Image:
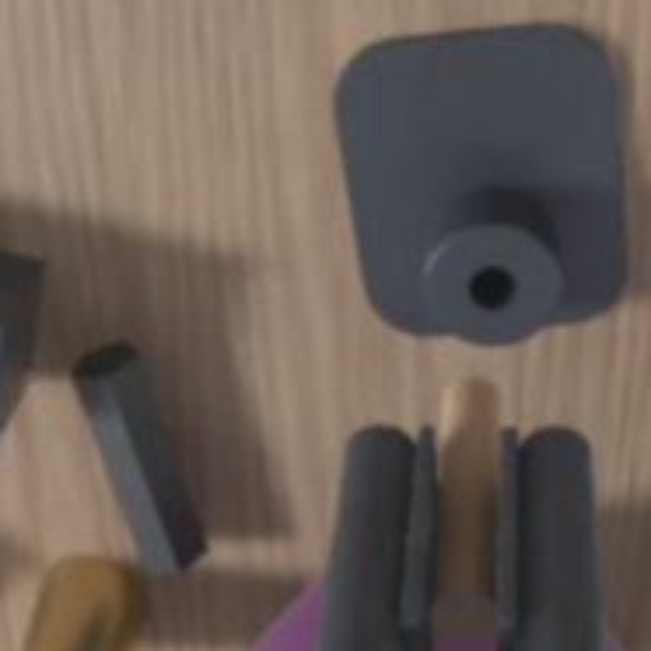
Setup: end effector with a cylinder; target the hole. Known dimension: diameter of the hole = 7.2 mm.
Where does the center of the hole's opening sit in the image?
[492, 288]

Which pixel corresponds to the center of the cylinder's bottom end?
[472, 400]

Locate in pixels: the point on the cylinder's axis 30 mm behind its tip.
[465, 570]

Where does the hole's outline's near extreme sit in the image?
[493, 266]

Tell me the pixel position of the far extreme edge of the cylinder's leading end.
[471, 423]

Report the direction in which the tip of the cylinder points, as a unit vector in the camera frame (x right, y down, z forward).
[0.01, -0.63, 0.78]

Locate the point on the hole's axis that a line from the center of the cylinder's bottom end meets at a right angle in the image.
[489, 418]

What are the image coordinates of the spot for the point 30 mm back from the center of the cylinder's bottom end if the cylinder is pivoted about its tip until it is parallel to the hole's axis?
[465, 553]

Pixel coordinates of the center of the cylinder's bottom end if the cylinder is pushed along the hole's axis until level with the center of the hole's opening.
[478, 272]

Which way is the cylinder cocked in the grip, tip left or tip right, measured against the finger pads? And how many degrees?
0°

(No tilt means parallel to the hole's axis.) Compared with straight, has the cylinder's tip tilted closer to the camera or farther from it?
Closer to the camera.

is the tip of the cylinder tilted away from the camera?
no

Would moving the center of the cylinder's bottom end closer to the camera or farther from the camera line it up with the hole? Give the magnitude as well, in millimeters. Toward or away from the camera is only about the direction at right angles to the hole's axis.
farther, 2.5 mm

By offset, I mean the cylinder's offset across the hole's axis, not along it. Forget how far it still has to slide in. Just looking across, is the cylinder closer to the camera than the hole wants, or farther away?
closer
